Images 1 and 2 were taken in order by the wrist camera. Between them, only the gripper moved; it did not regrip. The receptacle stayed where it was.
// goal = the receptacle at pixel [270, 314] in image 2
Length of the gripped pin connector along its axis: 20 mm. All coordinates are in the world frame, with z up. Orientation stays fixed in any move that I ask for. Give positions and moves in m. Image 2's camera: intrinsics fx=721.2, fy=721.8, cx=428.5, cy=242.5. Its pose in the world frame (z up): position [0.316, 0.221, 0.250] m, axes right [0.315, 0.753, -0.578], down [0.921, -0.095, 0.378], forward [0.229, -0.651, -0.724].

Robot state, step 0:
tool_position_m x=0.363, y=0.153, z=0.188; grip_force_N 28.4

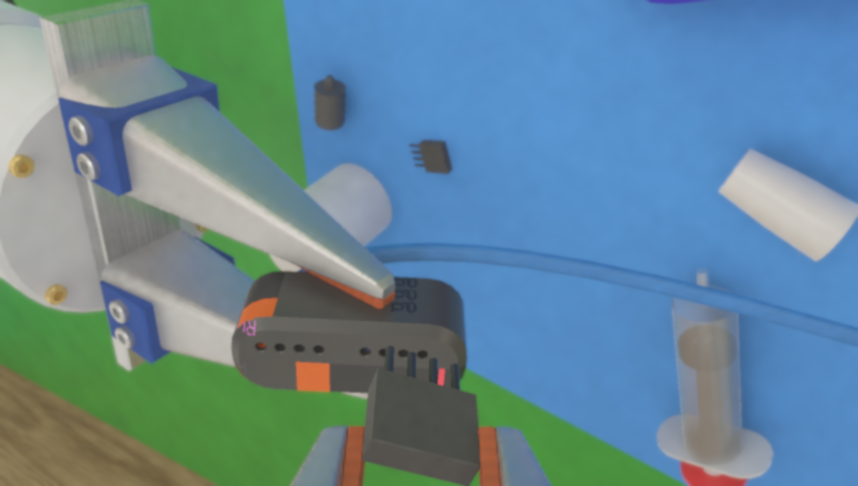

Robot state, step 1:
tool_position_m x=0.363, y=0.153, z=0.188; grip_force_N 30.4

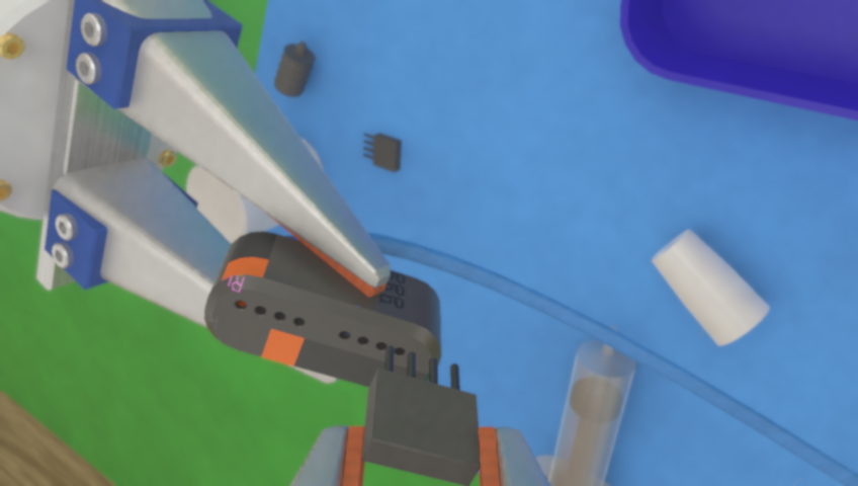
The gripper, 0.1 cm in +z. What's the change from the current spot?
x=0.000, y=0.000, z=0.001
